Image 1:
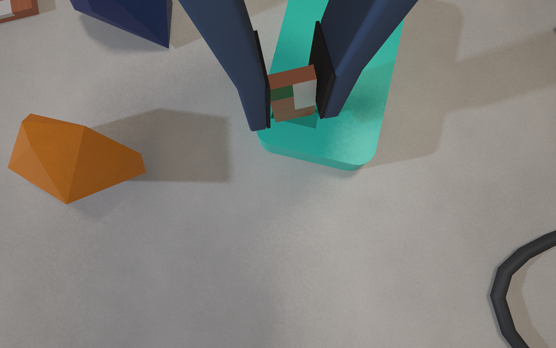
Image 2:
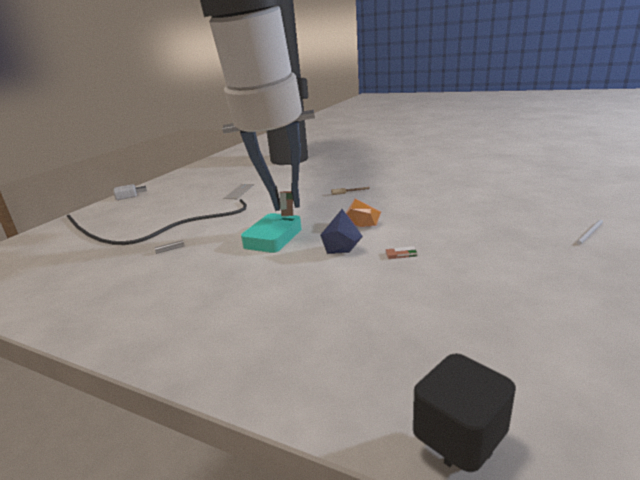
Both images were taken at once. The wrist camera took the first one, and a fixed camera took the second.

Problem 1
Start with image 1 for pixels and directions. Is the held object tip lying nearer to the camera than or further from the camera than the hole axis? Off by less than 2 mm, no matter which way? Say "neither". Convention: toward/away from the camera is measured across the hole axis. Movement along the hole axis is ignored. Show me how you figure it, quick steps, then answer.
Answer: Image 1: lower end at (293, 112), hole at (295, 113)
Image 2: lower end at (287, 215), hole at (287, 219)
Let g be the gap along the axis, d the offset away from image 1's camera, and s the offset to the right in image 1
s ≈ -0.6 mm
In image 1 it looks 0.4 mm out along the axis: 0.3 g + 0.95 d + 0.01 s = 0.4
In image 2 it looks 4.4 mm out along the axis: 0.92 g - 0.36 d + 0.13 s = 4.4
Solving: g = 4.5 mm, d = -1.0 mm
Answer: neither
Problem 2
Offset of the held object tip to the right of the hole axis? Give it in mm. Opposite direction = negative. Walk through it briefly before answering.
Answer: Lower end at (293, 112), hole at (295, 113)
Gap along the axis ≈ 4.5 mm
Pushed straight in, it lands at (293, 116)
Its miss has a component of 1.5 px to the left
Scale that way ≈ 2.56 px/mm
Offset = 1.5 / 2.56 = 0.6 mm
Answer: -0.6
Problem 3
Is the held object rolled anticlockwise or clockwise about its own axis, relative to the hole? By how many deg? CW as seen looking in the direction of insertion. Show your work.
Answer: Across its lower end, its midline runs from (274, 117) to (313, 108)
Matched to the hole, that would run from (274, 108) to (313, 116)
So it's rolled about 26° anticlockwise
Answer: 26 deg anticlockwise
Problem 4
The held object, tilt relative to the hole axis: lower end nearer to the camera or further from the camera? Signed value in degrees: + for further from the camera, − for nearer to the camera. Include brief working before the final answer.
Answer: If it were straight, the held object would be seen about 18° from end-on
It's seen about 19° from end-on
Its back end leans 19 - 18 = 1° further from the camera, so its lower end points nearer to the camera
Answer: -1
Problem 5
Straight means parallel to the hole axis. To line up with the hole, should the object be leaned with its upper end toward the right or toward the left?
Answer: Its upper end should be leaned toward the right.
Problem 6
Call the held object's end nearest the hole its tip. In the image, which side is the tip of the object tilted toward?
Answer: Right
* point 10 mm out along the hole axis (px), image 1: (295, 105)
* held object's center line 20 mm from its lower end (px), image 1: (291, 91)
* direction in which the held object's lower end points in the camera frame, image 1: [0.08, 0.16, 0.98]
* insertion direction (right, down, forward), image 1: [0.02, 0.13, 0.99]
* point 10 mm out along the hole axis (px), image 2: (286, 211)
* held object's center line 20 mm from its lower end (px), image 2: (286, 200)
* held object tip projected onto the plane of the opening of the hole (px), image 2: (287, 218)
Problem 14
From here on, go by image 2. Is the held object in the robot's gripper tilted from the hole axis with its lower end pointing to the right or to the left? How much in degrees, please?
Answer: 3 deg left
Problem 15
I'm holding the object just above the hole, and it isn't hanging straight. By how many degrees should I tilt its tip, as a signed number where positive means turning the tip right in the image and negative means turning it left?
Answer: 3°
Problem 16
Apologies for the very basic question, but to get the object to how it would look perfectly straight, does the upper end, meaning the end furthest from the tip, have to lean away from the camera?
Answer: Yes
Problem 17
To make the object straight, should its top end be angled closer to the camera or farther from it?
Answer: It should be angled farther from the camera.
